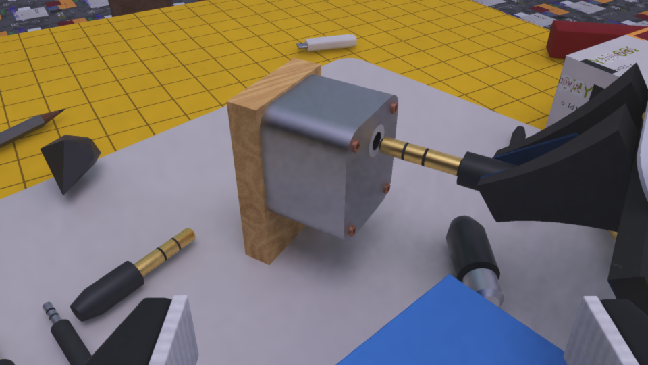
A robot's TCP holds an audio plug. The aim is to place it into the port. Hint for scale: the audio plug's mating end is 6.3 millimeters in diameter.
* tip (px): (381, 144)
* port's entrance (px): (376, 141)
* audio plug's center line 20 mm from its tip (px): (434, 159)
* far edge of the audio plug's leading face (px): (383, 144)
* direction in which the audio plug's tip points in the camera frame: [-0.87, -0.30, 0.39]
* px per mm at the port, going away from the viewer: 1.0
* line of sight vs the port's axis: 70.0°
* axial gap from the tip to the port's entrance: 1.6 mm
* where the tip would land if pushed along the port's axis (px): (377, 142)
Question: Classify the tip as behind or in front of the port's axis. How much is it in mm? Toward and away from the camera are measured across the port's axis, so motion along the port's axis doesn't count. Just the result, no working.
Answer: 1.0 mm behind
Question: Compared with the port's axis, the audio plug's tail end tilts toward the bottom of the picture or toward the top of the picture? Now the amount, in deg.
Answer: 0.4° up
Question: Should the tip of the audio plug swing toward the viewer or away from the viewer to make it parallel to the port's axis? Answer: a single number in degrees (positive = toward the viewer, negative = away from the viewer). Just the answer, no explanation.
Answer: -1.4
